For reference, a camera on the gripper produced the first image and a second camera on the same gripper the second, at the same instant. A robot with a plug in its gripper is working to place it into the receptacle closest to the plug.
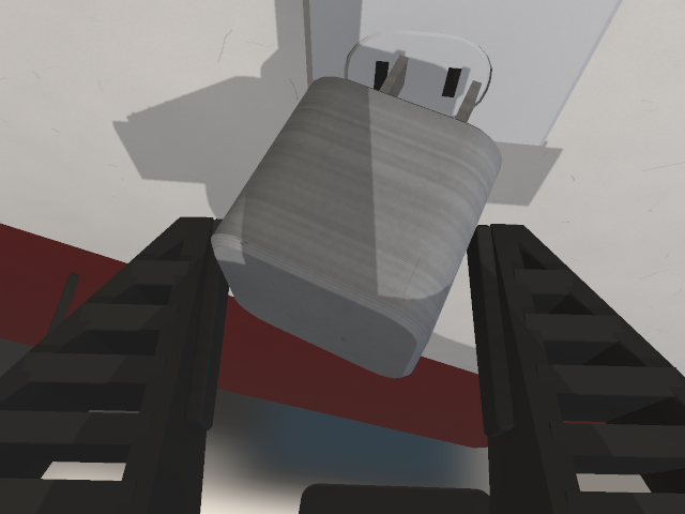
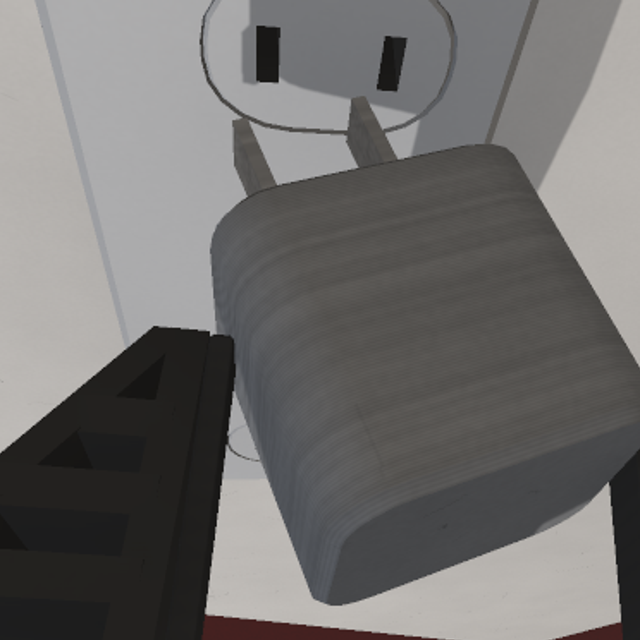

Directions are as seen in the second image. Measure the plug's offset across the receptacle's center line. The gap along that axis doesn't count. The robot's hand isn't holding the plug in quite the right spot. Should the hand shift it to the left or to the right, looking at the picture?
It should shift it to the right.

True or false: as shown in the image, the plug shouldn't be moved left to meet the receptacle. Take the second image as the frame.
True

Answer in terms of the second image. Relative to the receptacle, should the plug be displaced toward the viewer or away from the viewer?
Toward the viewer

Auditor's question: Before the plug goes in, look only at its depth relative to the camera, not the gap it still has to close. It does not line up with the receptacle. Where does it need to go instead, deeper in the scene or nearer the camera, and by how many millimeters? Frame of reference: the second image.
Nearer the camera, 4.6 mm

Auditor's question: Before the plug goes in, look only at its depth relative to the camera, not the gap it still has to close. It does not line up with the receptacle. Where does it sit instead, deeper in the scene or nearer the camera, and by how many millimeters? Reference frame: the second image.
Deeper in the scene, 4.6 mm

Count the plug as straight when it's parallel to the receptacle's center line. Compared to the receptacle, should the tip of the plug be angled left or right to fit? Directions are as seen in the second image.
Right.

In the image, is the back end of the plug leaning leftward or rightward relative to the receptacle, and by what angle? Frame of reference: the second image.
Rightward, 19°

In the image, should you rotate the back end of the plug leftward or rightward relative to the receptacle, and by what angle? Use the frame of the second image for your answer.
Leftward, 19°
